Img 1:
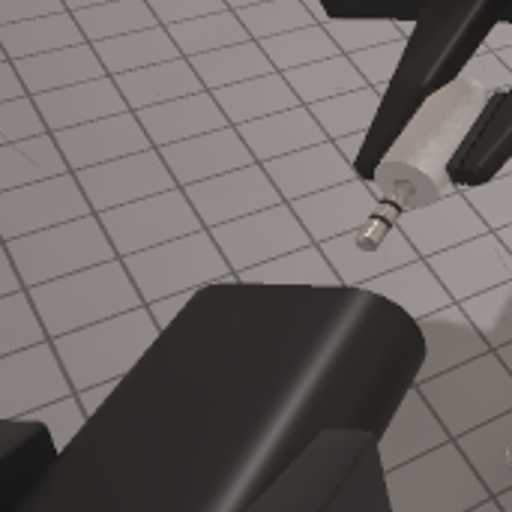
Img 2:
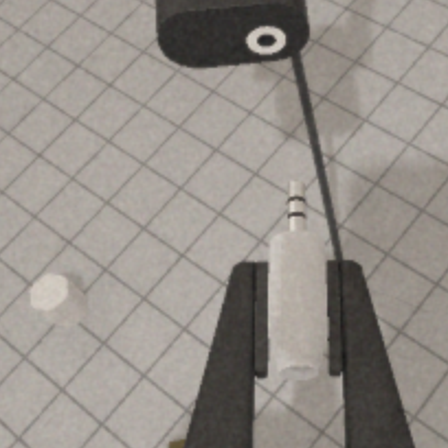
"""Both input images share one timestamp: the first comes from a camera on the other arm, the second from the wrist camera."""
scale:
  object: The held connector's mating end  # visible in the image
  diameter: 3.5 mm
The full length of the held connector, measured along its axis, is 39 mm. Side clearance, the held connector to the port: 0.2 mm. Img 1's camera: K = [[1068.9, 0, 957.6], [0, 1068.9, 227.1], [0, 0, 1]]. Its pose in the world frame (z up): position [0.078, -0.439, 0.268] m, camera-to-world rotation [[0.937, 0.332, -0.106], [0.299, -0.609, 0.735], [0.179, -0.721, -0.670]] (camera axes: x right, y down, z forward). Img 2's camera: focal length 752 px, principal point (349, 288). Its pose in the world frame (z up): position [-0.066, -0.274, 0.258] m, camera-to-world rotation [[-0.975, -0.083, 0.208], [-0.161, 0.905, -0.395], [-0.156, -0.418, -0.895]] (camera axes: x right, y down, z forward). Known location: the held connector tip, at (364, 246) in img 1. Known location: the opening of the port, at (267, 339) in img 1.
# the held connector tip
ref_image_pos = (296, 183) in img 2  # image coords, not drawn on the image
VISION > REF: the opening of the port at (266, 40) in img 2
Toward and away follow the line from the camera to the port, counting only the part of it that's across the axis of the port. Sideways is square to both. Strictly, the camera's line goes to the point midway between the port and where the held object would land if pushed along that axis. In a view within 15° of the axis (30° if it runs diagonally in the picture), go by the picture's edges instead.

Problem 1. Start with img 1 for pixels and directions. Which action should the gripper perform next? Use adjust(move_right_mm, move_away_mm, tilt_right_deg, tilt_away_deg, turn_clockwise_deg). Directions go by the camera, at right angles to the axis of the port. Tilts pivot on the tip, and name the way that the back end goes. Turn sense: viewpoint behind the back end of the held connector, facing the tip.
adjust(-3.1, -7.5, 0, 8, 0)
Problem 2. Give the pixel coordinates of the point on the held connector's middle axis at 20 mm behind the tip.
(422, 160)
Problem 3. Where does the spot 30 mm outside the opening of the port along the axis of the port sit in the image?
(370, 198)
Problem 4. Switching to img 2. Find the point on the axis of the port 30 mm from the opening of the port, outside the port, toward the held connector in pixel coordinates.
(280, 172)
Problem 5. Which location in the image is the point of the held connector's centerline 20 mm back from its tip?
(297, 274)
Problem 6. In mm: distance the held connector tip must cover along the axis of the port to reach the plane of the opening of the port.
28 mm
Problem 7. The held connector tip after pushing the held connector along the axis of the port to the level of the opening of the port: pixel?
(282, 65)
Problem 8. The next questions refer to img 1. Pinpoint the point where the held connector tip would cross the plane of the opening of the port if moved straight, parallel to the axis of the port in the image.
(270, 379)
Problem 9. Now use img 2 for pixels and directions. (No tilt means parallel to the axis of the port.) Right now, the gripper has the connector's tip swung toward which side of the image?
Right
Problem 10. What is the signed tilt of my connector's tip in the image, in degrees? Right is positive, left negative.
5°
